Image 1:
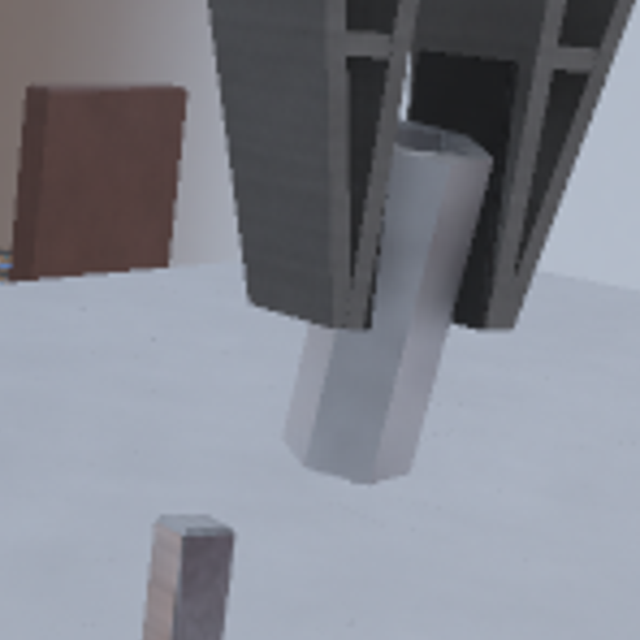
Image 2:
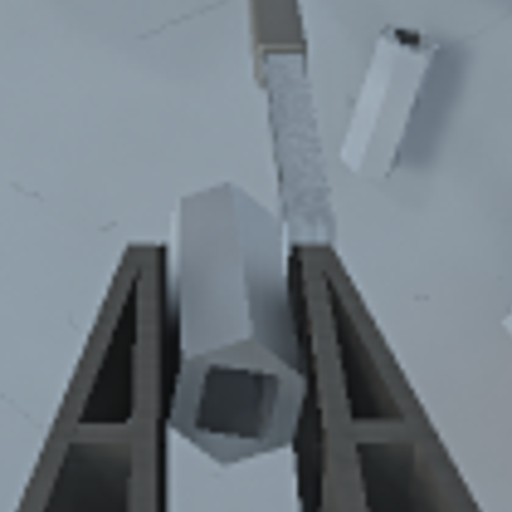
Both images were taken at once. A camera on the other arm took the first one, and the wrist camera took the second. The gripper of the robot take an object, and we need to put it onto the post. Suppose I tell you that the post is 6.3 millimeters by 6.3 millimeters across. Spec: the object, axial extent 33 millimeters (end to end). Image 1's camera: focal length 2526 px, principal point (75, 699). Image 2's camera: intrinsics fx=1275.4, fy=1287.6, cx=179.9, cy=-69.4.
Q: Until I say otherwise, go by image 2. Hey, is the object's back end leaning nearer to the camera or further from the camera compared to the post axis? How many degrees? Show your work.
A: If it were straight, the object would be seen about 38° from end-on
It's seen about 27° from end-on
Its back end leans 38 - 27 = 11° nearer to the camera, so its leading end points further from the camera
=> nearer, 11°
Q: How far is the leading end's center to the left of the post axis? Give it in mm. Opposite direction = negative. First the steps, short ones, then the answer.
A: Leading end at (220, 232), post at (308, 243)
Gap along the axis ≈ 8.4 mm
Pushed straight on, it lands at (217, 188)
Its miss has a component of 84.4 px to the left
Scale that way ≈ 8.12 px/mm
Offset = 84.4 / 8.12 = 10.4 mm
=> 10.4
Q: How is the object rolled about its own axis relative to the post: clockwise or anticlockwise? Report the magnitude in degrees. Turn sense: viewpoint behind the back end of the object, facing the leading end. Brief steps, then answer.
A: Across its leading end, its midline runs from (171, 224) to (268, 241)
Matched to the post, that would run from (170, 233) to (269, 232)
So it's rolled about 11° clockwise
=> clockwise, 11°
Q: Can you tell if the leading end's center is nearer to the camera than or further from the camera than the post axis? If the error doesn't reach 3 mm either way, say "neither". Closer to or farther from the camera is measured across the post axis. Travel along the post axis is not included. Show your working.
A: Image 2: leading end at (220, 232), post at (308, 243)
Image 1: leading end at (345, 458), post at (196, 521)
Let g be the gap along the axis, d the offset away from image 2's camera, and s the offset to the right in image 2
s ≈ -10.4 mm
In image 2 it looks -2.5 mm out along the axis: 0.63 g + 0.78 d + 0.04 s = -2.5
In image 1 it looks 7.9 mm out along the axis: 0.97 g + 0.19 d - 0.15 s = 7.9
Solving: g = 8.4 mm, d = -9.4 mm
=> nearer
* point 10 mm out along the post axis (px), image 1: (207, 425)
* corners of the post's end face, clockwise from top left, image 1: (160, 515), (205, 513), (231, 527), (186, 528)
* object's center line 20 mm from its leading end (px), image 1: (392, 270)
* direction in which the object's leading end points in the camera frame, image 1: [-0.18, 0.86, 0.47]
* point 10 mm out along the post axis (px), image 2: (316, 298)
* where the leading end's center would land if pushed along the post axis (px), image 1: (334, 539)
